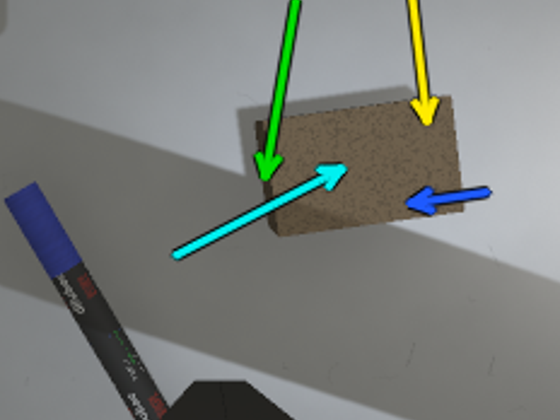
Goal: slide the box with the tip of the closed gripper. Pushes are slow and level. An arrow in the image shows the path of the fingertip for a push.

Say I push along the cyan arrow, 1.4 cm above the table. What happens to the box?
It slides along with almost no turn.
